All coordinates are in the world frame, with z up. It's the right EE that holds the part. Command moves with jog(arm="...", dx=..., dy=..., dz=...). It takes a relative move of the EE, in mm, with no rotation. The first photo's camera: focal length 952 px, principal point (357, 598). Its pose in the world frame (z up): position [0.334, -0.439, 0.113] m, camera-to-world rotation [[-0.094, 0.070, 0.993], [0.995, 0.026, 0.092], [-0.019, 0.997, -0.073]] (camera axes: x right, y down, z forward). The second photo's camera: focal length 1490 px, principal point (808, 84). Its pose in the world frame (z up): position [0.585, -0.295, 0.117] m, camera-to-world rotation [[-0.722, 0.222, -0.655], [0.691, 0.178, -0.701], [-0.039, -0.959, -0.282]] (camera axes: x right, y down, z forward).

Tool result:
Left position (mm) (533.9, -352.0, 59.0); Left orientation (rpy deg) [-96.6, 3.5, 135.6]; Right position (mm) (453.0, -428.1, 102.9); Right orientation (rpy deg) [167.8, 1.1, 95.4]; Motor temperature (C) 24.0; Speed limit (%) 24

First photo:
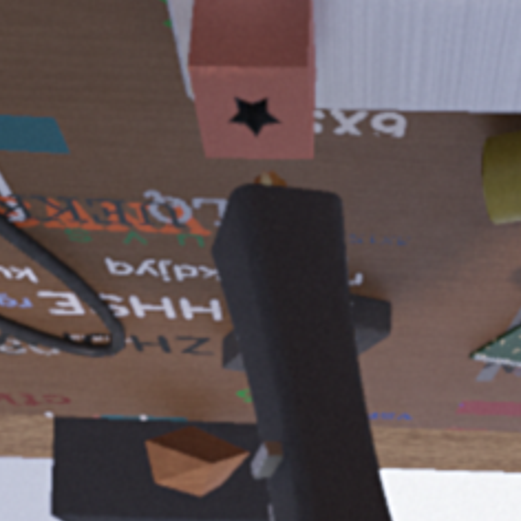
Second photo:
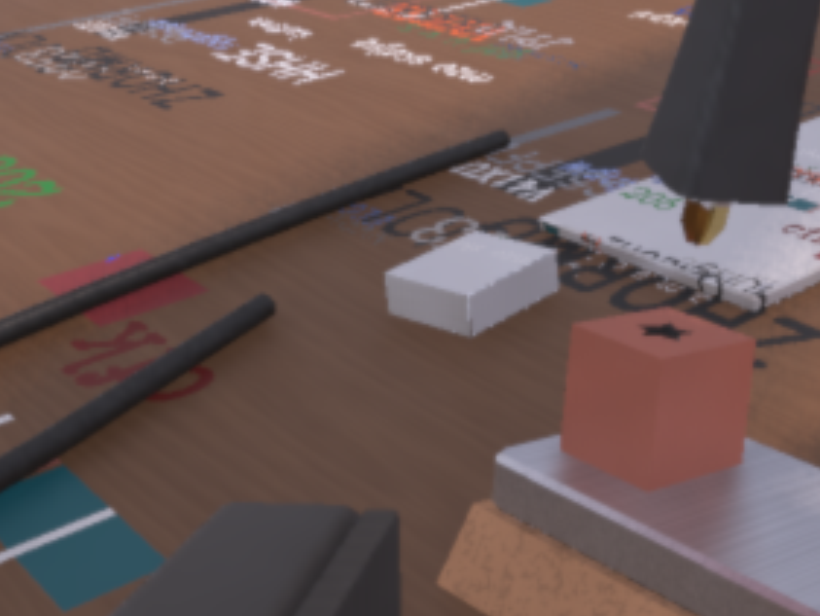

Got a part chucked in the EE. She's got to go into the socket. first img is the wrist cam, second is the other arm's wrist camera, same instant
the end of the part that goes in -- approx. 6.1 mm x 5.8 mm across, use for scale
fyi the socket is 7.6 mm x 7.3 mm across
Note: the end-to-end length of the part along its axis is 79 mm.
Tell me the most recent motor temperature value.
24.0 C
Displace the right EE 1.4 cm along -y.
jog(arm="right", dx=0.0, dy=-14.0, dz=0.0)
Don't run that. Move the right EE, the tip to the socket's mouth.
jog(arm="right", dx=4.7, dy=-2.2, dz=-12.0)
